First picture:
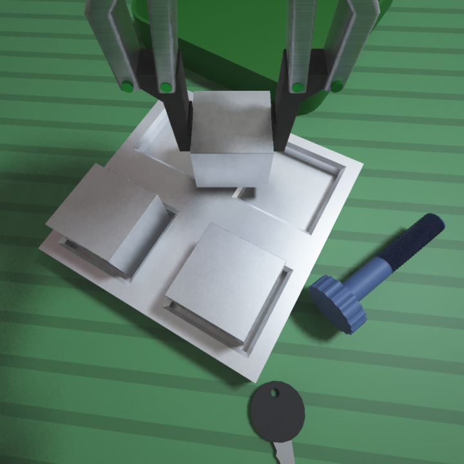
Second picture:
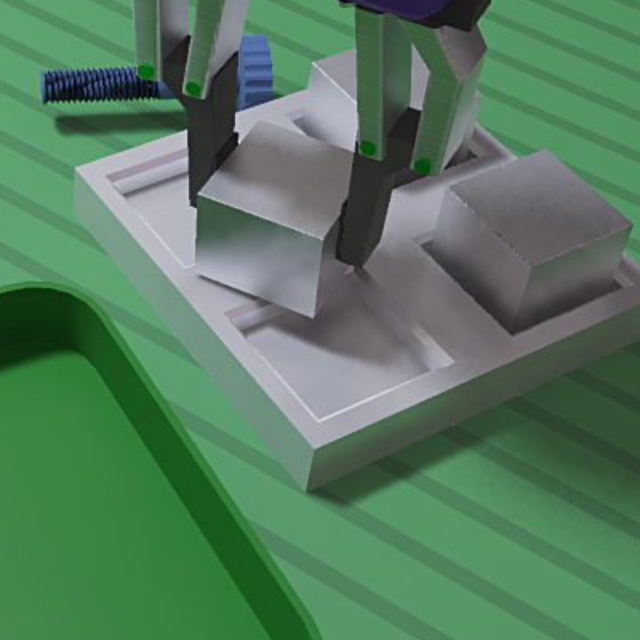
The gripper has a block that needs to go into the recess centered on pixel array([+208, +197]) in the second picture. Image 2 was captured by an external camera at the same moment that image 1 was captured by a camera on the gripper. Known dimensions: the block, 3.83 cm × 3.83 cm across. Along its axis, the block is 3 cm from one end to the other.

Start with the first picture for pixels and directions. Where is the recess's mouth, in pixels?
(289, 181)

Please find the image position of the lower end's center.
(232, 158)

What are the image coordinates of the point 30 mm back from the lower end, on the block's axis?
(232, 120)

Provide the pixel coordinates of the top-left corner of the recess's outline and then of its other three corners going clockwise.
(272, 138), (341, 167), (309, 230), (236, 195)

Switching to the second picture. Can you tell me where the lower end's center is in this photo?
(282, 256)

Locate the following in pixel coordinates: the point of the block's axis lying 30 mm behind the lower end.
(289, 177)

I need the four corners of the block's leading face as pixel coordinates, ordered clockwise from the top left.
(253, 198), (368, 239), (313, 318), (194, 272)

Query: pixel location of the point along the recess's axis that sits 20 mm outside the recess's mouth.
(214, 146)

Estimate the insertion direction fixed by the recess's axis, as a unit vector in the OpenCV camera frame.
[-0.05, 0.68, 0.73]

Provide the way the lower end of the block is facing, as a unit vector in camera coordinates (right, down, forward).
[0.00, 0.68, 0.73]

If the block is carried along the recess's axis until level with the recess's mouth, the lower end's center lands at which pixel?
(281, 262)

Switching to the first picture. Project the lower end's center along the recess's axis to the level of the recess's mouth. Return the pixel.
(232, 160)

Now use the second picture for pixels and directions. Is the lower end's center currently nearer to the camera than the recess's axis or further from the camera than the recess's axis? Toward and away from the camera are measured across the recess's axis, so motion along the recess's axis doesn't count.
Nearer

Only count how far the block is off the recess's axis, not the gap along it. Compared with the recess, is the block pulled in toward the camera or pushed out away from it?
Pulled in

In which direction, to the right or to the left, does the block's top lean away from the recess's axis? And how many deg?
Left, 3°

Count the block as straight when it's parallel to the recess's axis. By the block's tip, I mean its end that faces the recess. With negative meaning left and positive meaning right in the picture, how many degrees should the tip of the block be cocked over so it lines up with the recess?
-3°

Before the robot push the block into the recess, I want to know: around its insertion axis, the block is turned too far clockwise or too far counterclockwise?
Too far counterclockwise

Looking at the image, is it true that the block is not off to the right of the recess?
No

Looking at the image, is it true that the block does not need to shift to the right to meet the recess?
Yes
